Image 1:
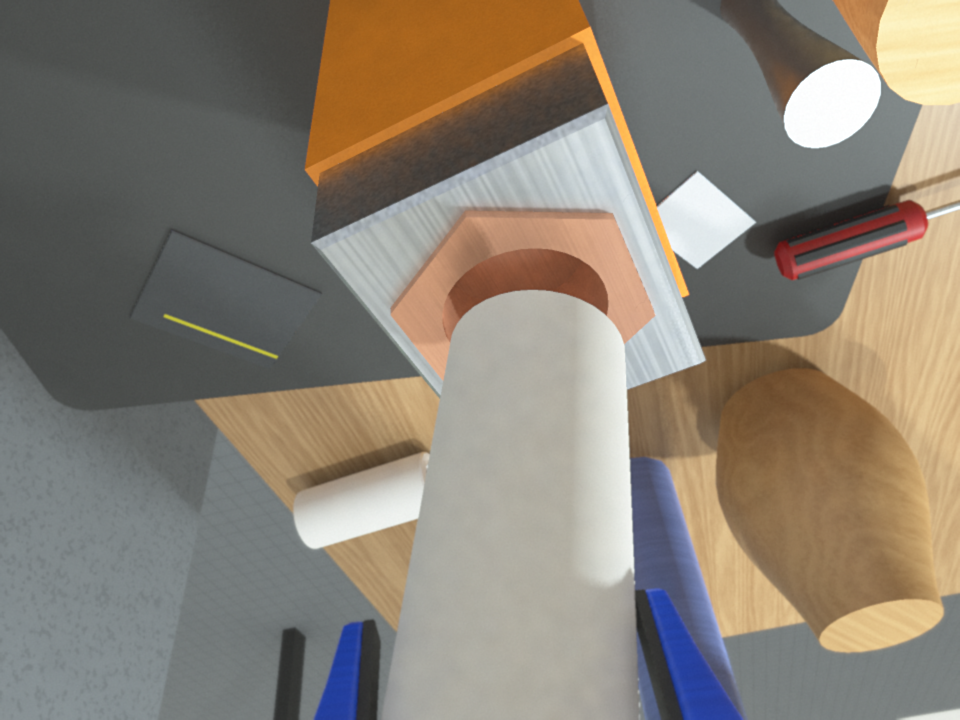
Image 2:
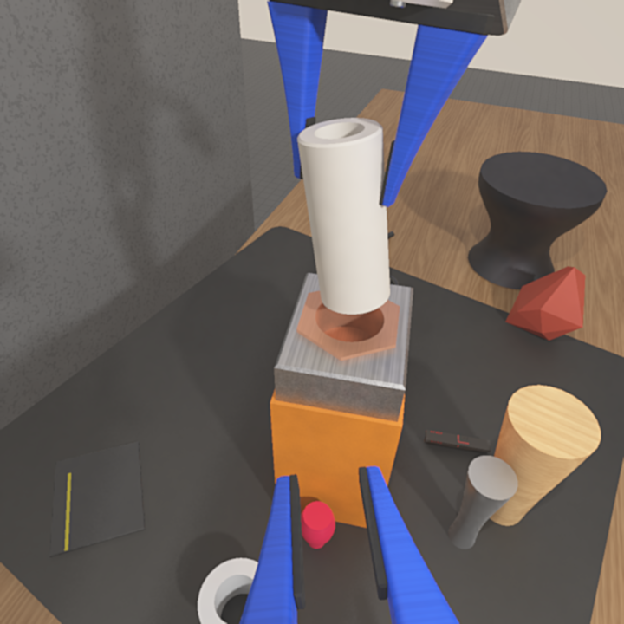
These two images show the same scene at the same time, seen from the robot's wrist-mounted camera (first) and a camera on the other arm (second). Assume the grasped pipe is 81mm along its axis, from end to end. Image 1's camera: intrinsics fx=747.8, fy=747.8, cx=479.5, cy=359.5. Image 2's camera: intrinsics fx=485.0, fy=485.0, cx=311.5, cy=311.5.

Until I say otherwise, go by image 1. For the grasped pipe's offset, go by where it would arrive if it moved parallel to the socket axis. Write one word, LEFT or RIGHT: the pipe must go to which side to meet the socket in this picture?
LEFT
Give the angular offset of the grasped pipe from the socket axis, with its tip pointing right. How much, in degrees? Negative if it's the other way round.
10
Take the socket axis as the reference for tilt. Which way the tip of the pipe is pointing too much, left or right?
It points too much to the right.
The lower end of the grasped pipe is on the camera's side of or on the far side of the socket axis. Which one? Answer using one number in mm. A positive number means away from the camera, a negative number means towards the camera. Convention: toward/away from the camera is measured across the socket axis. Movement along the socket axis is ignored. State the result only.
-3
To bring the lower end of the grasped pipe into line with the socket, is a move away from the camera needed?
Yes
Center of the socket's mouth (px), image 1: (525, 315)
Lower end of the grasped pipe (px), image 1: (536, 356)
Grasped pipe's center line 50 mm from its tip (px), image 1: (519, 586)
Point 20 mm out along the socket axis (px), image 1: (537, 383)
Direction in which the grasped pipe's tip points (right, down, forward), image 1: [0.10, -0.72, 0.68]
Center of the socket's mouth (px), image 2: (349, 317)
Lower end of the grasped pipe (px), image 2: (355, 293)
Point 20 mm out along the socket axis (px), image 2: (352, 288)
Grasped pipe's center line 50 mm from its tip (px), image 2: (346, 201)
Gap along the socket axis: 15 mm
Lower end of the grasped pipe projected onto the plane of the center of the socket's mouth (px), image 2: (352, 314)
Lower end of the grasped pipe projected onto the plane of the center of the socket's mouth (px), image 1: (527, 306)
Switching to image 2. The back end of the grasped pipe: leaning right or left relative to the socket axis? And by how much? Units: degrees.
Left, 9°
